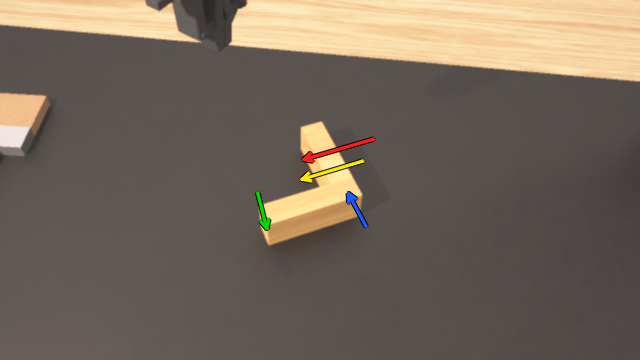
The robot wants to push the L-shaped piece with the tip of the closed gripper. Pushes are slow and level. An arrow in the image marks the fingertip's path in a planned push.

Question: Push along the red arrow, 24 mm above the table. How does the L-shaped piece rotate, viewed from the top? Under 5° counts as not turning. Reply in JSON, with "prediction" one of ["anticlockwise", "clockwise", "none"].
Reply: {"prediction": "anticlockwise"}
